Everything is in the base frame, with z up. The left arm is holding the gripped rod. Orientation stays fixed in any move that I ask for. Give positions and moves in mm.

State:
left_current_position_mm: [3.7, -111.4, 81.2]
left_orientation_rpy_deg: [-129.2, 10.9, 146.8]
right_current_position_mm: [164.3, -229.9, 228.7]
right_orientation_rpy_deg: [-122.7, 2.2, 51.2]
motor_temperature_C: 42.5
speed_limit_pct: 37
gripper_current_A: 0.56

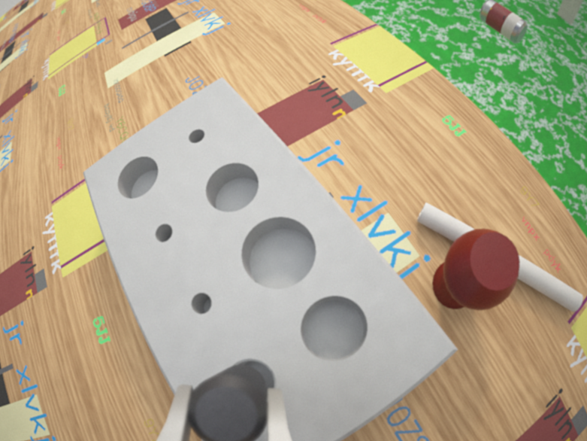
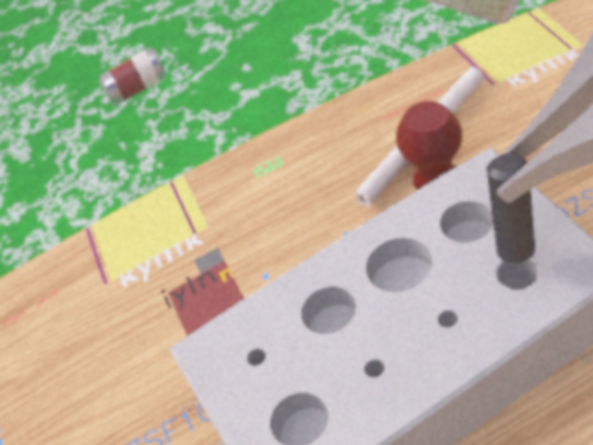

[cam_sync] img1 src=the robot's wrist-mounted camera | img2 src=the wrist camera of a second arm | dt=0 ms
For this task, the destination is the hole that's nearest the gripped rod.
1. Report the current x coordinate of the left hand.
3.7
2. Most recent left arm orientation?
[-129.2, 10.9, 146.8]
